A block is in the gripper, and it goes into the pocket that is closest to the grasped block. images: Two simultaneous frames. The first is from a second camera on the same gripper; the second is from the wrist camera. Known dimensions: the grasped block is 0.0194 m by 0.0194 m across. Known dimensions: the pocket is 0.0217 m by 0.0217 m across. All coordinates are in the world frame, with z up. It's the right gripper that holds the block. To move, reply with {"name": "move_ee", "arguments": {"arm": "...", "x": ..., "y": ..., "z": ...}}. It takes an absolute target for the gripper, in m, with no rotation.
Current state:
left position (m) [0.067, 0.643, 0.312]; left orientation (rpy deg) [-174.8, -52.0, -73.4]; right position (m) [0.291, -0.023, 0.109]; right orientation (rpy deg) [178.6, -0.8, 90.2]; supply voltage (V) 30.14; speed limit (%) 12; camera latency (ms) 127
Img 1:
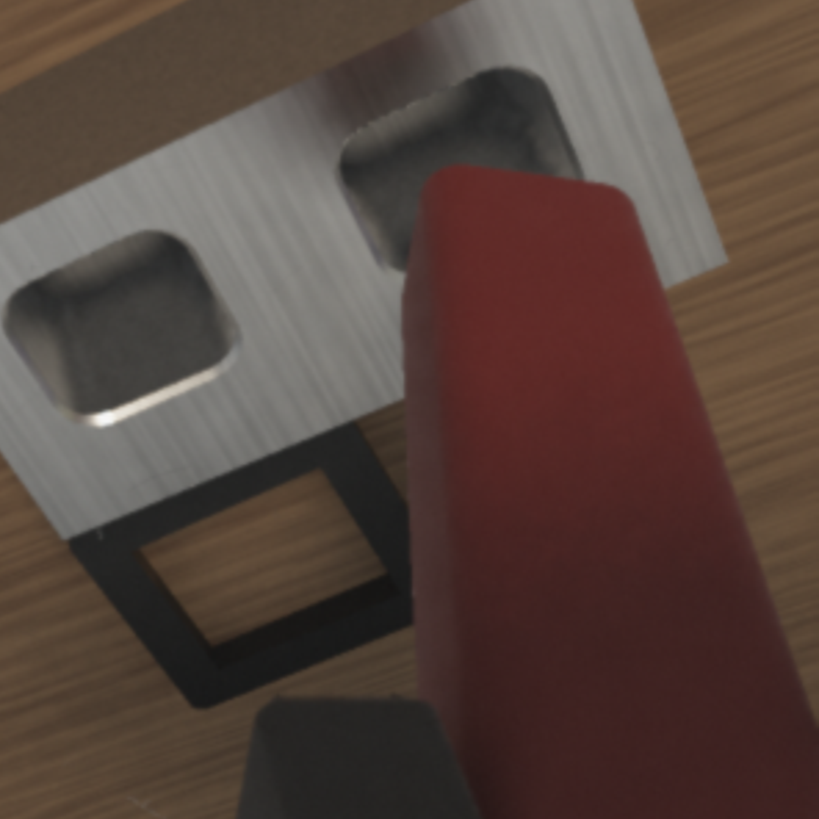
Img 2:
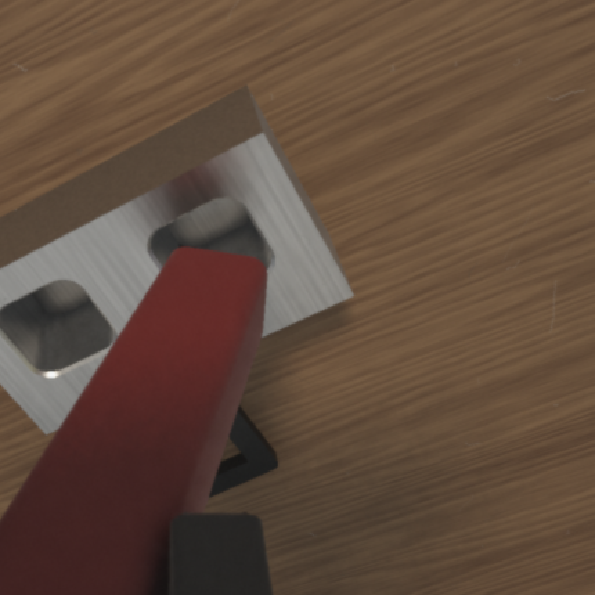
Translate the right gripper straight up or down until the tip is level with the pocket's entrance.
{"name": "move_ee", "arguments": {"arm": "right", "x": 0.291, "y": -0.023, "z": 0.093}}
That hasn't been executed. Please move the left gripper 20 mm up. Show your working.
Now at [0.067, 0.643, 0.312]
Move by [0.000, 0.000, 0.020]
x: 0.067 + 0.000 = 0.067
y: 0.643 + 0.000 = 0.643
z: 0.312 + 0.020 = 0.332
=> {"name": "move_ee", "arguments": {"arm": "left", "x": 0.067, "y": 0.643, "z": 0.332}}
